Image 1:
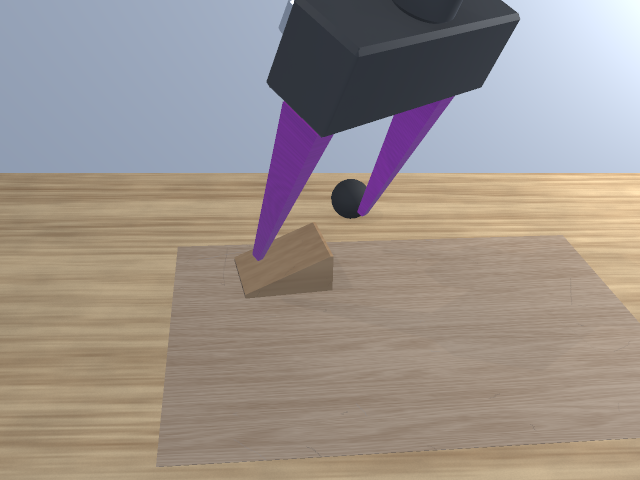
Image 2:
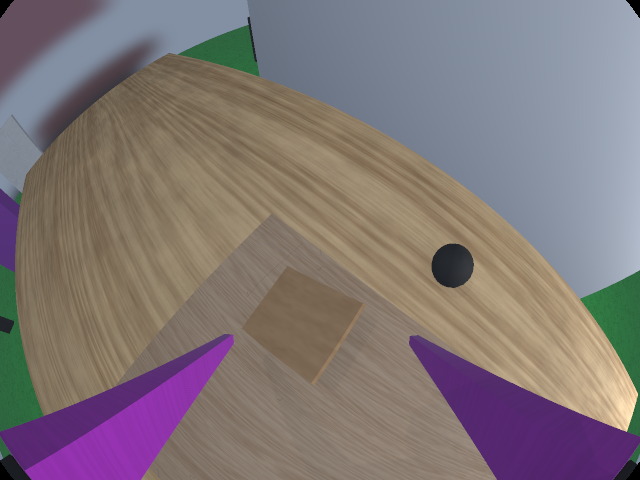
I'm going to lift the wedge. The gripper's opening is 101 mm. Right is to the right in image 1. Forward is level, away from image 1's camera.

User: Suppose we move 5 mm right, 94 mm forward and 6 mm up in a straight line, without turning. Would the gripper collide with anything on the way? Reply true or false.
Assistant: false
